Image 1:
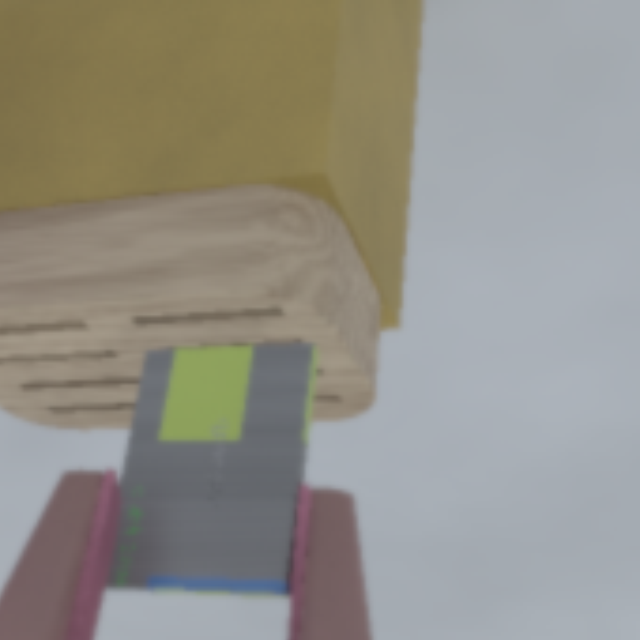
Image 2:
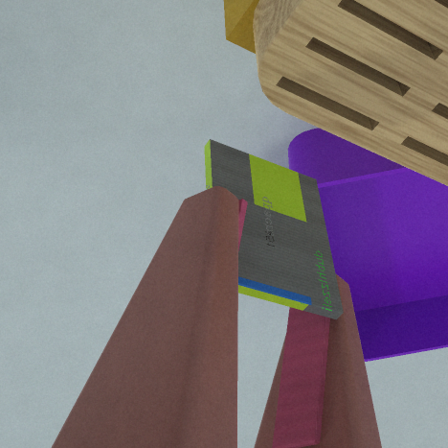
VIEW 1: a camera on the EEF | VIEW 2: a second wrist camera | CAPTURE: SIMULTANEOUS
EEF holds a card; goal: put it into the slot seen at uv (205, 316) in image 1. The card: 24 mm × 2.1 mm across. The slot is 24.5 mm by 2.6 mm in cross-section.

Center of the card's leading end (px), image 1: (230, 349)
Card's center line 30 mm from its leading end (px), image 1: (194, 575)
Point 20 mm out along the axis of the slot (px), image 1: (186, 441)
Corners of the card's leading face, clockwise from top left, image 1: (146, 349), (314, 341), (319, 349), (153, 355)
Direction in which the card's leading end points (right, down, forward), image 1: [0.11, -0.88, 0.47]
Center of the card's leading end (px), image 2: (262, 162)
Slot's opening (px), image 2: (329, 104)
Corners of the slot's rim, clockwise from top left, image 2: (282, 76), (379, 122), (372, 130), (275, 85)
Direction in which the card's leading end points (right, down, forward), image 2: [-0.17, -0.63, 0.76]
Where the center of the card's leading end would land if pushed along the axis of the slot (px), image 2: (258, 124)
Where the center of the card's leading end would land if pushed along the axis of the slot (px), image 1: (241, 273)
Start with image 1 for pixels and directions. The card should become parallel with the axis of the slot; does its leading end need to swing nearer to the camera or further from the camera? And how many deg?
Further, 1°
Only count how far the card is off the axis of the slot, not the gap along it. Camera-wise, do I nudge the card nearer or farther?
farther
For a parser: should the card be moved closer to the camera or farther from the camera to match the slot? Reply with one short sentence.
It should be moved farther from the camera.
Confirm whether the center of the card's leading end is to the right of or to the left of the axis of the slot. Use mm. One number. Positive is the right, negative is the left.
4.2
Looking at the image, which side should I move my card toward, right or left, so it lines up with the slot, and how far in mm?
Left, 4.2 mm
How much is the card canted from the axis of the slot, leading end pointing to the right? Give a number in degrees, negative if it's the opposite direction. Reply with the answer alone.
1
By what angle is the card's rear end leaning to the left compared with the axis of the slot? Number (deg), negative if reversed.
1
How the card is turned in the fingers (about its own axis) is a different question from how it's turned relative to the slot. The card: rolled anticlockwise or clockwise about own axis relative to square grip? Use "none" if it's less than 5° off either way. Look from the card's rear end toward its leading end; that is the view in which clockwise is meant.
Anticlockwise
